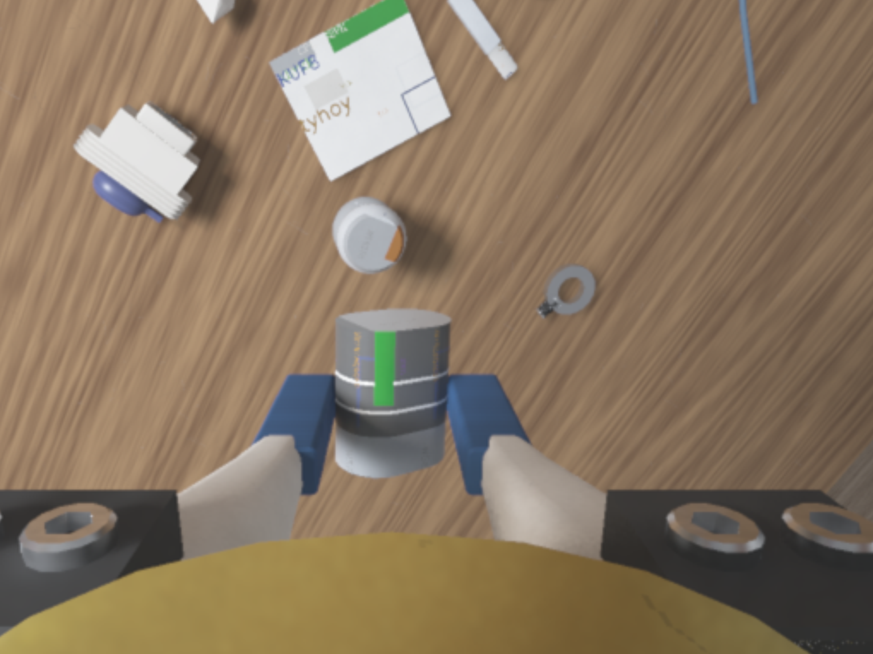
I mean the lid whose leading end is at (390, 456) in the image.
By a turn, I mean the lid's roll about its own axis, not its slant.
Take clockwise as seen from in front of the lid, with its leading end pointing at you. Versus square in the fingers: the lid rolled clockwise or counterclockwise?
clockwise
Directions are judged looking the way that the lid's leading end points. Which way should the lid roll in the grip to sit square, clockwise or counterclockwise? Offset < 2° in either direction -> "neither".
clockwise
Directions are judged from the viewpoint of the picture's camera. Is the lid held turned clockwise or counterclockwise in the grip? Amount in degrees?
counterclockwise, 31°
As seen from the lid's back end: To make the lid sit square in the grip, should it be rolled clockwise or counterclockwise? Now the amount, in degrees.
clockwise, 31°
